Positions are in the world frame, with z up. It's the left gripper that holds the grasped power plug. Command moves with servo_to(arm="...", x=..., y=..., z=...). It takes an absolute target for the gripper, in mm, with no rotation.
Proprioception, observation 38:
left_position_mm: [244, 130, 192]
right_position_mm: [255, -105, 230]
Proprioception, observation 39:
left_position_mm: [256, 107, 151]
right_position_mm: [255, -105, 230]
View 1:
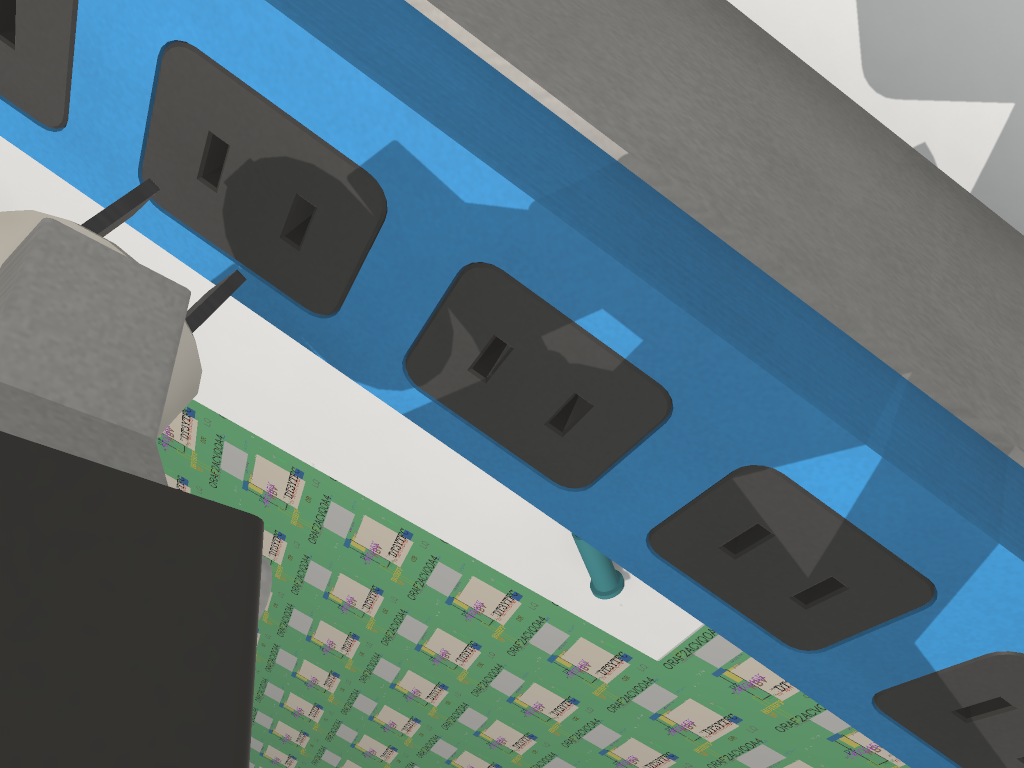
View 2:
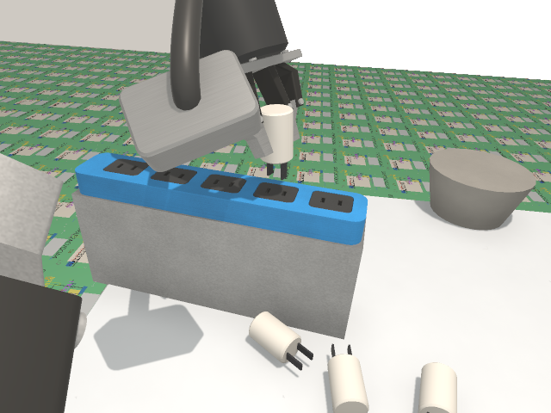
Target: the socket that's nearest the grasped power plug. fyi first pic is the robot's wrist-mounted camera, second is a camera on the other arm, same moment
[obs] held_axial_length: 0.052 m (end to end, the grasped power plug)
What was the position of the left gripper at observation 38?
[244, 130, 192]

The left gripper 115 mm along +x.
servo_to(arm="left", x=371, y=107, z=151)
